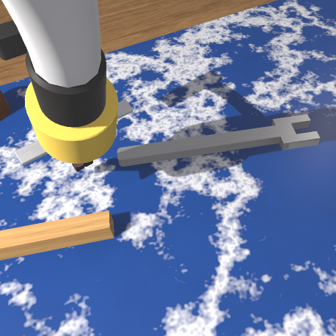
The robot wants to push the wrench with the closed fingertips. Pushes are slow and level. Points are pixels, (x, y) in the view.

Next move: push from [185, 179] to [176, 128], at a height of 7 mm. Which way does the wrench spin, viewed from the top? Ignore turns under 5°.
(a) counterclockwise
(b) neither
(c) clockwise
c
